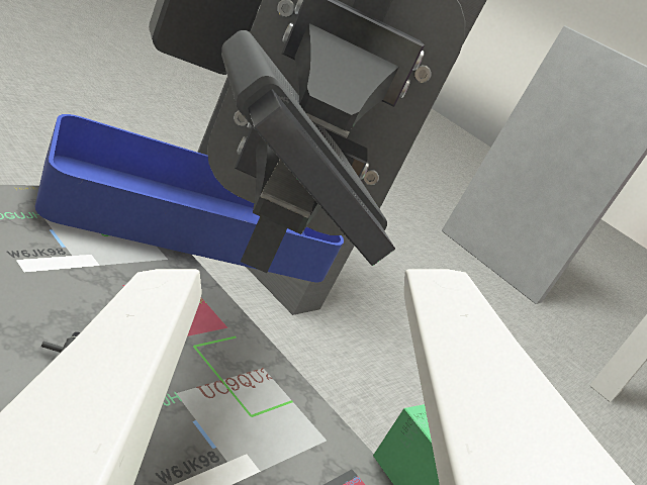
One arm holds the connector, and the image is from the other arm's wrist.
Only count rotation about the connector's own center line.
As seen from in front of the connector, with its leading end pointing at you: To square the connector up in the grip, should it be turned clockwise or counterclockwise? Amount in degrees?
Counterclockwise, 29 degrees
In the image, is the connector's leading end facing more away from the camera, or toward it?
Toward
